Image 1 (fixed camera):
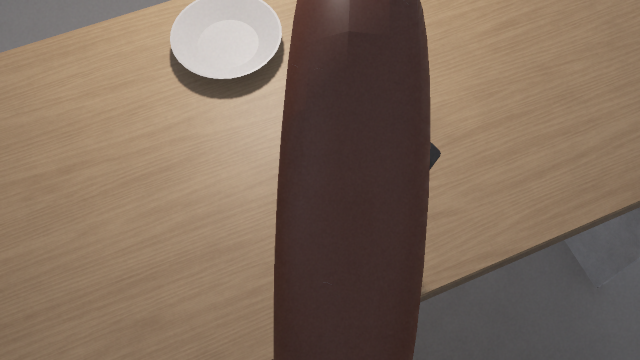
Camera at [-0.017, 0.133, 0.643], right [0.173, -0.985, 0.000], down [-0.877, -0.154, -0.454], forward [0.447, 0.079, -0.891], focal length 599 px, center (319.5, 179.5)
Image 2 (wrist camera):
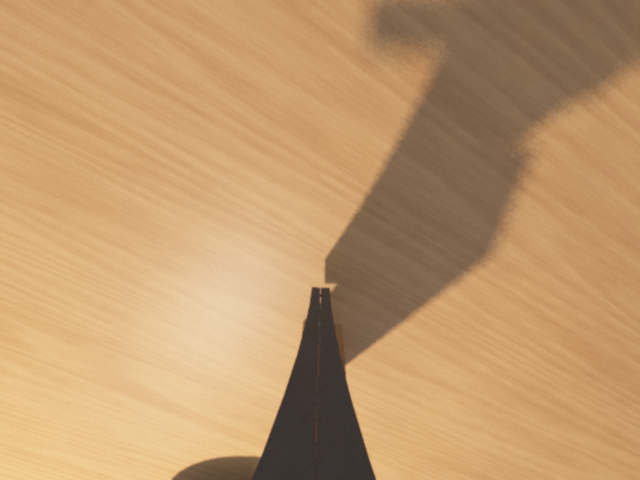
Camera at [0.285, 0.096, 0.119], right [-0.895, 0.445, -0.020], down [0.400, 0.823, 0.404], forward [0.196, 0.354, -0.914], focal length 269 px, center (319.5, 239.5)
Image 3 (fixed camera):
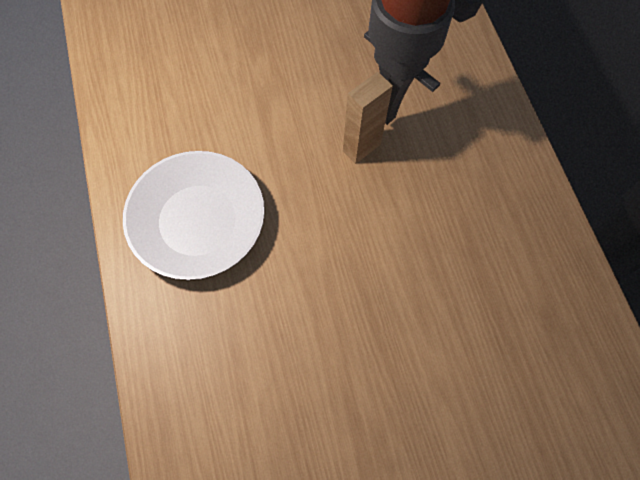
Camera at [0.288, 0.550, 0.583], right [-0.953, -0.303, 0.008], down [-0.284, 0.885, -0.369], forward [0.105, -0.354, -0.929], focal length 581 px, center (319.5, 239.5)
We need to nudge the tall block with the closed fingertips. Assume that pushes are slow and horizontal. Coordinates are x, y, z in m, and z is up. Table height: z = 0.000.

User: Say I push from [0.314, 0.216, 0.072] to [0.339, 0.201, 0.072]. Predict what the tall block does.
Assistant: It starts to tip over.

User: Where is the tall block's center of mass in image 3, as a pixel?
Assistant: [365, 121]
